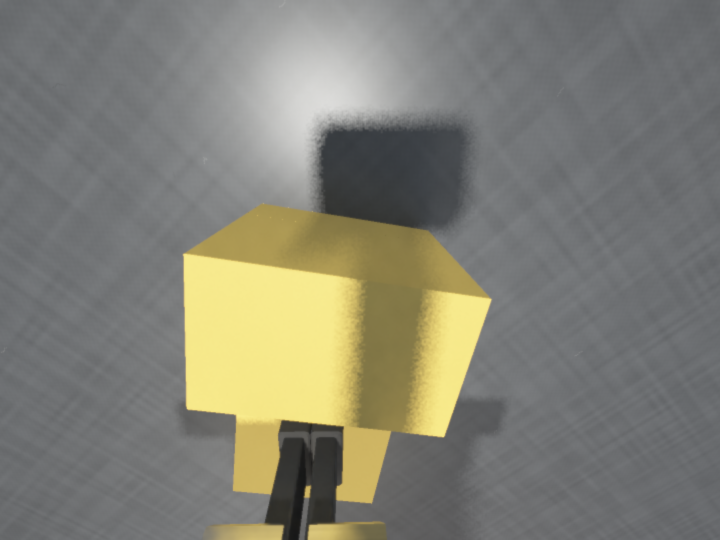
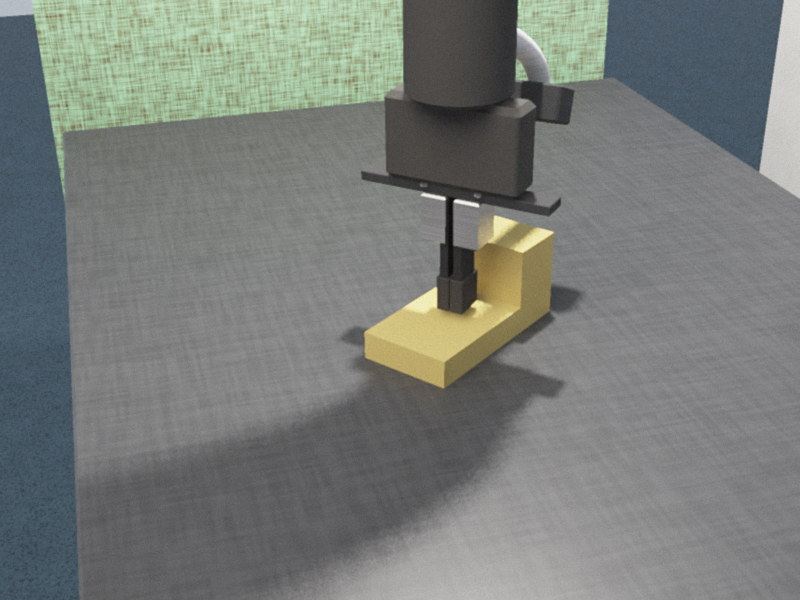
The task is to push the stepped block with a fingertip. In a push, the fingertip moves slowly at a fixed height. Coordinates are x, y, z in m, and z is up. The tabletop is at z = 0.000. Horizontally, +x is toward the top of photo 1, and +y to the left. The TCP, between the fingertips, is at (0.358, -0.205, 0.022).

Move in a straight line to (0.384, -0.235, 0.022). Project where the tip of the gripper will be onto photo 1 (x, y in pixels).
(407, 337)

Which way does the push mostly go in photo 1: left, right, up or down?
right

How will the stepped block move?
It slides, and turns counterclockwise by about 10° (seen from above).
